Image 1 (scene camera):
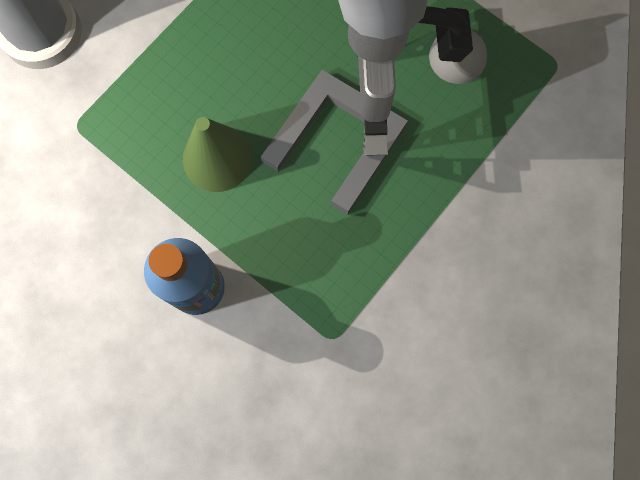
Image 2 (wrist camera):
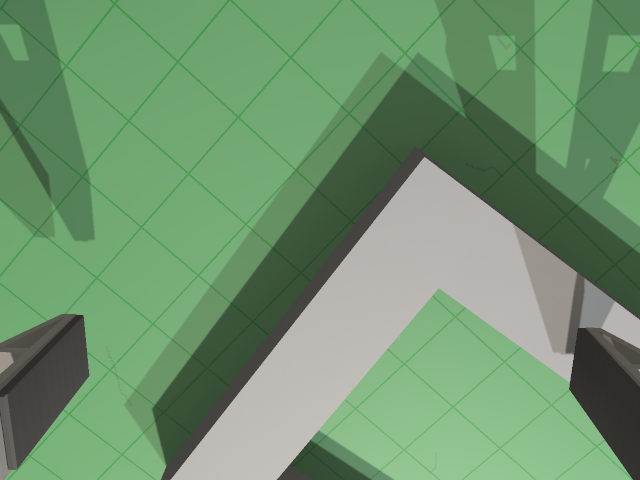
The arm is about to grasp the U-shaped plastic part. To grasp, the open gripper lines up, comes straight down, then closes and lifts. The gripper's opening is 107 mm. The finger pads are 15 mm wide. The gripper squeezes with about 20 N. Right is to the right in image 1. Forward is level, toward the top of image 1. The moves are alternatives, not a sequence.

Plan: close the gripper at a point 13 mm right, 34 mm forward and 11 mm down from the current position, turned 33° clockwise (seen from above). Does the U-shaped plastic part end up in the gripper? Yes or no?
Yes

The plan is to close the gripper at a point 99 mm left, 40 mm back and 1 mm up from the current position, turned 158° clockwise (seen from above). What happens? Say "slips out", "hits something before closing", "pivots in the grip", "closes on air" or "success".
closes on air

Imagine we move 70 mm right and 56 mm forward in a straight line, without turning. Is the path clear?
Yes

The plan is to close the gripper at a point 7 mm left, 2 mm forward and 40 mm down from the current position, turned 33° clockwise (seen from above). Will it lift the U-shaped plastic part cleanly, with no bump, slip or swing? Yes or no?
No

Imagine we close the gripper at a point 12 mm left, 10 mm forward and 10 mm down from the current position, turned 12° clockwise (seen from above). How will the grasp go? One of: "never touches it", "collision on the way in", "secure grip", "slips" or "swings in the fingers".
secure grip

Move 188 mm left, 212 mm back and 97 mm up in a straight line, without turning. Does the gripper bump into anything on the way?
No

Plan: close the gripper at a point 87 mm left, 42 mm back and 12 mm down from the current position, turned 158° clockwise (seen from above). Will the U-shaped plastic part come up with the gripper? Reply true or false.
true

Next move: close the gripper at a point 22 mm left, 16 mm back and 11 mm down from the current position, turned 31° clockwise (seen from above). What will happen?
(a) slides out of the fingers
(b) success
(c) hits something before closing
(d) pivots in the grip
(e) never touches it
b

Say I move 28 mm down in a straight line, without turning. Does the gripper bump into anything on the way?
Yes.

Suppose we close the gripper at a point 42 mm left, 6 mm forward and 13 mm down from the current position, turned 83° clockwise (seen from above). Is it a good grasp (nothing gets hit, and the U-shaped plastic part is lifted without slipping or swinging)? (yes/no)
no

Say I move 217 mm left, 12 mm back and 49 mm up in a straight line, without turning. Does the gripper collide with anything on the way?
Yes.

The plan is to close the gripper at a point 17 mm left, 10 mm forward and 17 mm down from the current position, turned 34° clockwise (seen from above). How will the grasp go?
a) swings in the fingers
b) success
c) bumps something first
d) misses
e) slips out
b

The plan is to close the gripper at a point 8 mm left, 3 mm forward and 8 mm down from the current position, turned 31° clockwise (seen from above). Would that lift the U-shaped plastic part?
Yes.
